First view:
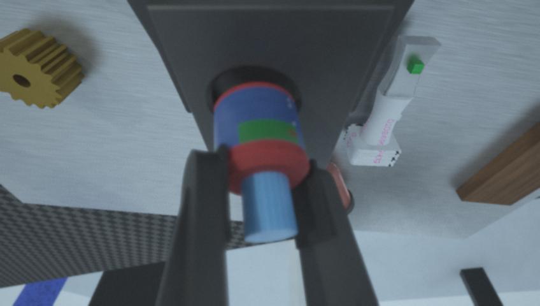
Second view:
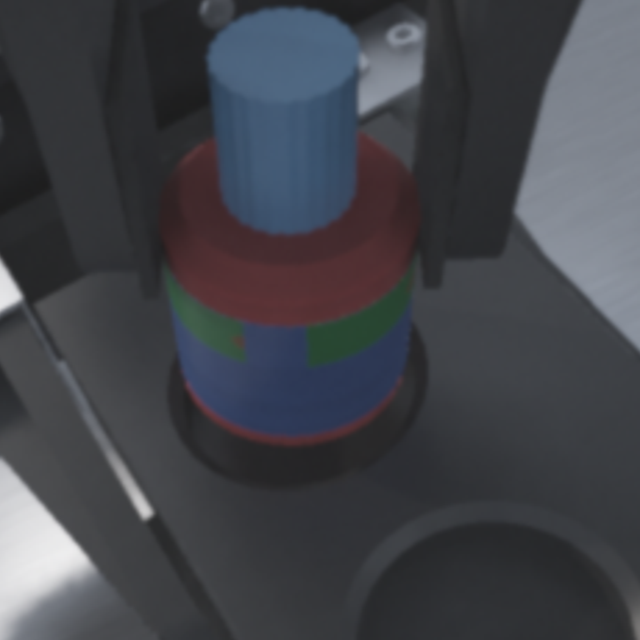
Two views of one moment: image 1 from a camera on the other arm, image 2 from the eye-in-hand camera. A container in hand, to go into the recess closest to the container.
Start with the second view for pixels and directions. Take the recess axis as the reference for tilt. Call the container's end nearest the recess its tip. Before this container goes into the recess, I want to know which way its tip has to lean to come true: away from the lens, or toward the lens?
Away from the lens
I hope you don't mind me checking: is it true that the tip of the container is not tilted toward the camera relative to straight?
No
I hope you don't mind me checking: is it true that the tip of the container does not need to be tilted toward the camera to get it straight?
Yes
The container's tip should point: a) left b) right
b
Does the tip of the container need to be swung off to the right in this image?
Yes.
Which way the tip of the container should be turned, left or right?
It should be turned to the right.
